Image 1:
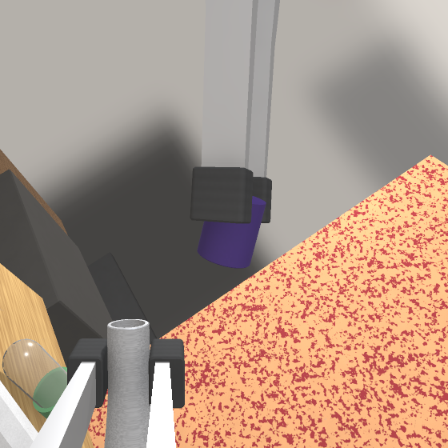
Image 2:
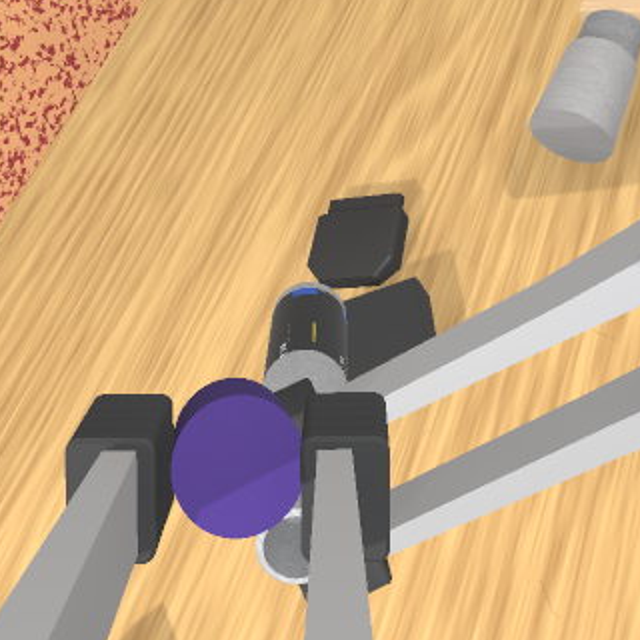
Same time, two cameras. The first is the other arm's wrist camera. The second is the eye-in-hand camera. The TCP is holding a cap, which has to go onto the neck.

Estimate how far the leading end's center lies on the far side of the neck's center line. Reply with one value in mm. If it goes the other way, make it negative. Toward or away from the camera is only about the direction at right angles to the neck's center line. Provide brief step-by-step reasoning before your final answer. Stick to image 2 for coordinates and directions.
Image 2: leading end at (232, 439), neck at (296, 547)
Image 1: leading end at (223, 257), neck at (128, 323)
Let g be the gap along the axis, d the offset away from image 2's camera, and s the offset to the right in image 2
s ≈ -11.1 mm
In image 2 it looks -13.1 mm out along the axis: 0.55 g + 0.83 d + 0.04 s = -13.1
In image 1 it looks 17.6 mm out along the axis: 0.98 g + 0.13 d - 0.18 s = 17.6
Solving: g = 19.7 mm, d = -28.3 mm
=> -28.3
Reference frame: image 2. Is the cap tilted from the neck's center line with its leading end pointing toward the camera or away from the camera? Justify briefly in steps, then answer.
Leading end at (232, 439)
10 mm back along its center line: (235, 452)
If it were straight, that would be at (225, 478)
The difference has a component of 24.9 px toward the camera
At about 7.23 px/mm, that's 24.9 / 7.23 = 3.4 mm
Its rear end leans asin(3.4 / 10) = 20° that way, so its leading end points away from the camera
=> Away
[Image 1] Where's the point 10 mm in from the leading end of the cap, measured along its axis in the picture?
(231, 226)
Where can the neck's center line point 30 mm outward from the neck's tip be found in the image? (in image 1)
(126, 226)
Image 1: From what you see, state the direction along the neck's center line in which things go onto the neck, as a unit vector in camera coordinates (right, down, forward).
[0.03, 0.99, -0.11]
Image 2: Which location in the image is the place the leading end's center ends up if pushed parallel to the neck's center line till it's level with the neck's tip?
(244, 374)
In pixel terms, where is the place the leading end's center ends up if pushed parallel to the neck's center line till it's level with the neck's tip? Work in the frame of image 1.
(226, 324)
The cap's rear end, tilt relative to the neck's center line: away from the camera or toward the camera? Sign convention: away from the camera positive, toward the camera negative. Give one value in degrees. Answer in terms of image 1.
-15
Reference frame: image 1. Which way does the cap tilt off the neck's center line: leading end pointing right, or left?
Left
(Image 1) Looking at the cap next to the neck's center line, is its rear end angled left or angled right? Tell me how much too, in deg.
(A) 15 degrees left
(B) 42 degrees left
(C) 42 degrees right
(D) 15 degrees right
D
